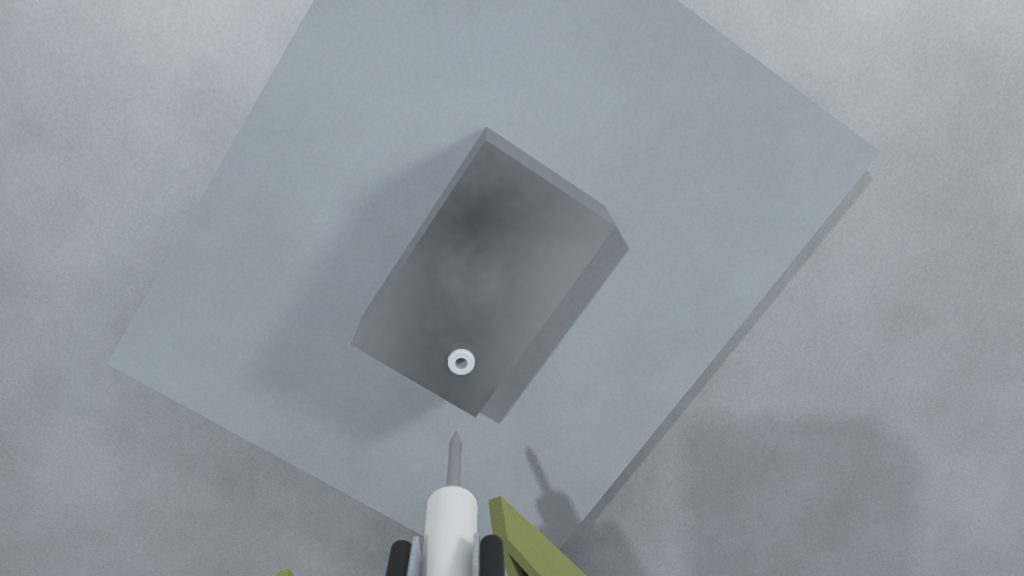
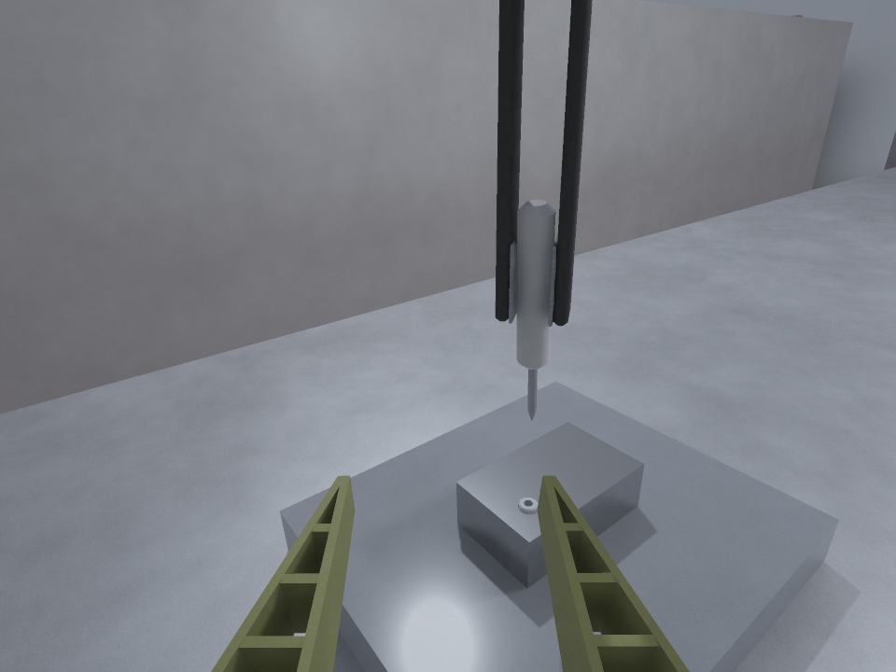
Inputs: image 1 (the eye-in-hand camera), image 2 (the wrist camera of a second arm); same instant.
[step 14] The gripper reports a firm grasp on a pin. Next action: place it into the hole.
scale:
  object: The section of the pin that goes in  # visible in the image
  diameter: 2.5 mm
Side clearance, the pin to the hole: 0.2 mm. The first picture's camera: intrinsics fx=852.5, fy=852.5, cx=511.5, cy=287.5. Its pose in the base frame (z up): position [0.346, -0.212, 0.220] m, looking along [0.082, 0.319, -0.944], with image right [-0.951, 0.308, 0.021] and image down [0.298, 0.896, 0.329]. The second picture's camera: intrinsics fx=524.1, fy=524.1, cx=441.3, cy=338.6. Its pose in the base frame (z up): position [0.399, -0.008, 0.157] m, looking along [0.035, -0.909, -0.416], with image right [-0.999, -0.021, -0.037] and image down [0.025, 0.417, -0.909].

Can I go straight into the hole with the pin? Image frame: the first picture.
No. Tilt the pin's tail end 7° closer to the camera, pivoting on its leading end. Then push it straight in.
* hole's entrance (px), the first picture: (461, 363)
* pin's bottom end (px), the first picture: (456, 431)
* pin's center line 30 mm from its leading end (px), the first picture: (450, 540)
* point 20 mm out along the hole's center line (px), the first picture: (457, 402)
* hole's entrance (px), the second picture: (528, 503)
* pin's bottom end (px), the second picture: (531, 420)
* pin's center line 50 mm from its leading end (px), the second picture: (535, 260)
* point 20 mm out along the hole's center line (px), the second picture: (530, 451)
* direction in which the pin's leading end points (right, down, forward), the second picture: [0.07, 0.85, 0.53]
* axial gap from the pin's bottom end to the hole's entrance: 31 mm
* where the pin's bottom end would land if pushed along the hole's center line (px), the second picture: (528, 504)
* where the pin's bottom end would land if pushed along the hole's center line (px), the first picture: (461, 365)

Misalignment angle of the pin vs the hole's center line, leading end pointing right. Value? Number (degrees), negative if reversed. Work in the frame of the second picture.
1
